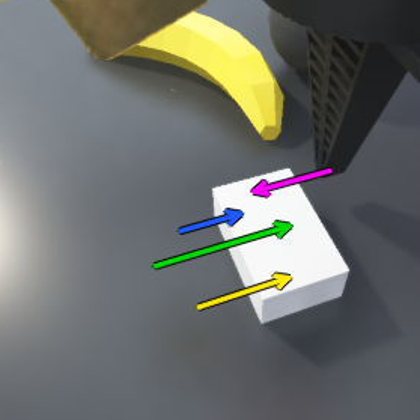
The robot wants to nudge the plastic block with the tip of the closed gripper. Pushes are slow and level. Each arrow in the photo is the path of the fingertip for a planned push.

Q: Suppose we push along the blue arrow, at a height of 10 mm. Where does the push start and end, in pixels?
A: From [180, 231] to [240, 214]

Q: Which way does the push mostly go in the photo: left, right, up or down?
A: right

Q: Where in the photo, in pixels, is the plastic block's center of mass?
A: [276, 241]

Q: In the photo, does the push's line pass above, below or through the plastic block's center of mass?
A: Above it

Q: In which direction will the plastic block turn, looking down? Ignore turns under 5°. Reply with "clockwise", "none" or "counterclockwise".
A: clockwise
